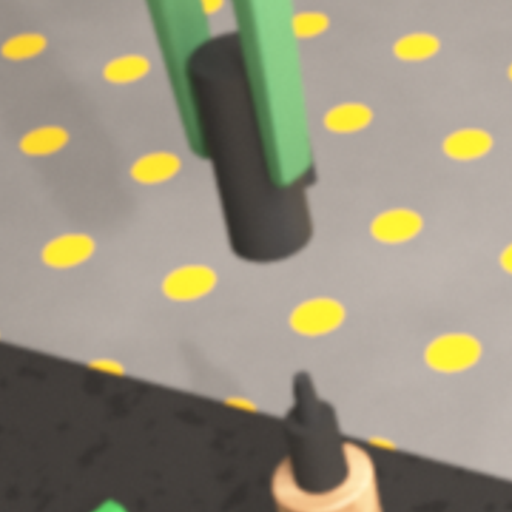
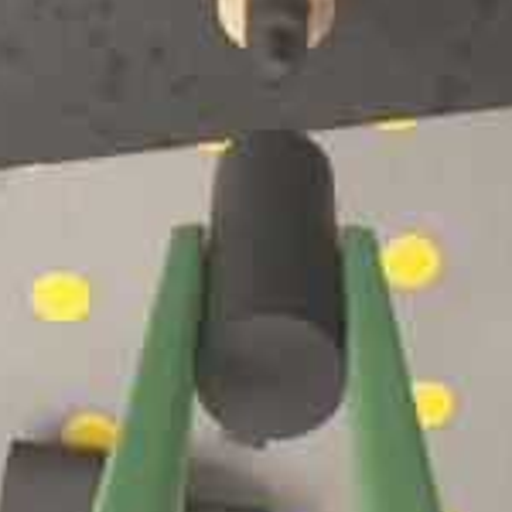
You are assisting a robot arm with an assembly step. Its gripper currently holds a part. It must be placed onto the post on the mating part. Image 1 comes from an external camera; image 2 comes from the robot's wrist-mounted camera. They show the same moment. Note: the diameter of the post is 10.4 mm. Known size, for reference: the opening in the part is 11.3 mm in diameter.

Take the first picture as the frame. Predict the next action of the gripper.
It's lined up and straight, so slide it straight on.
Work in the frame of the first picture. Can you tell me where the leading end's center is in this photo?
[271, 237]
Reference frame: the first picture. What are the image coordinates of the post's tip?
[301, 376]
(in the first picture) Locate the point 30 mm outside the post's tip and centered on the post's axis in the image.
[273, 243]
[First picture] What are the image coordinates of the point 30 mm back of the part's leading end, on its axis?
[241, 91]
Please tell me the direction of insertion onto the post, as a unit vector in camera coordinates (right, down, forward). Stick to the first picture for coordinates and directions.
[0.07, 0.84, 0.54]
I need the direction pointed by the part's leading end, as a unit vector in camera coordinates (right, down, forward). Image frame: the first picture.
[0.07, 0.84, 0.54]
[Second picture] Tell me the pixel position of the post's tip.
[275, 69]
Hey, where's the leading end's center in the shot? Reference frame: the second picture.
[274, 180]
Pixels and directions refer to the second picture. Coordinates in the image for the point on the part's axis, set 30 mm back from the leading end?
[271, 333]
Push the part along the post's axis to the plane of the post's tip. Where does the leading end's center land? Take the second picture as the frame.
[275, 69]
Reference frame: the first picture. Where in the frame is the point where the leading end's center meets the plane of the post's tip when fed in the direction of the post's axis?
[301, 376]
